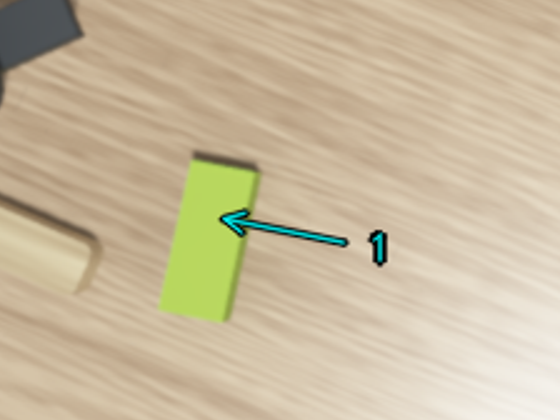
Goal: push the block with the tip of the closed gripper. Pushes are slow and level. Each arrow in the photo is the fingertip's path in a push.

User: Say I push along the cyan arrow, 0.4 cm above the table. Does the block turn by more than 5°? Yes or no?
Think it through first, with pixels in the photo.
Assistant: The push goes from [344, 242] to [224, 218].
In the photo, it goes mostly left.
The center of mass is at [211, 240].
The push's line passes above the center of mass.
Pushing left, above the center of mass, turns it counterclockwise.
Answer: Yes
